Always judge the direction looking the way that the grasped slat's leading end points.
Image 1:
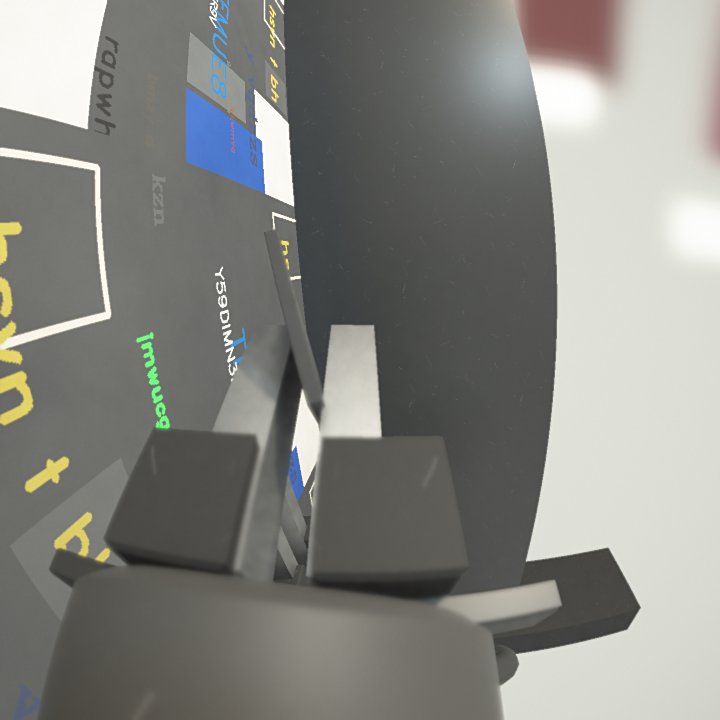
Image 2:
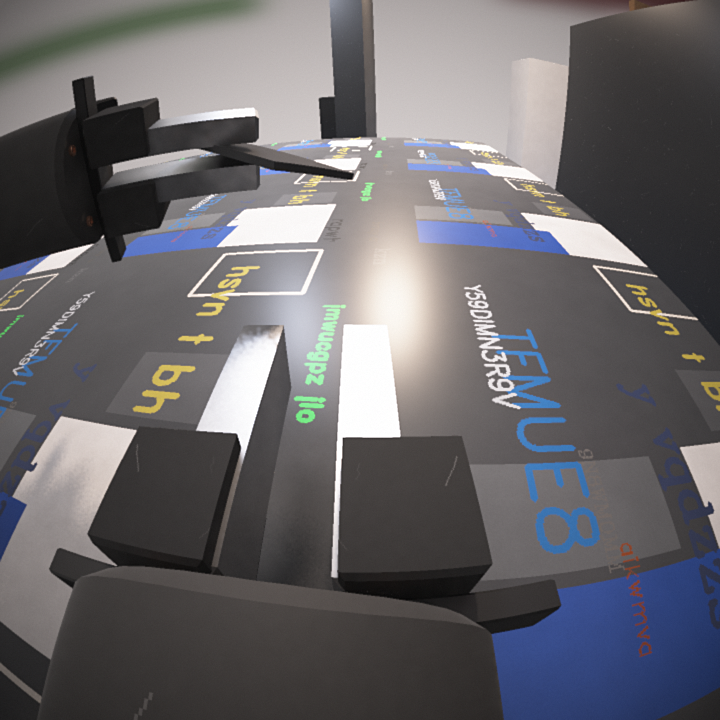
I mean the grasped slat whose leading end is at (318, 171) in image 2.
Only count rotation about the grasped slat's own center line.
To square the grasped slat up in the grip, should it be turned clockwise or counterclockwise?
clockwise

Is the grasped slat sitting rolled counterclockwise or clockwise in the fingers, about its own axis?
counterclockwise
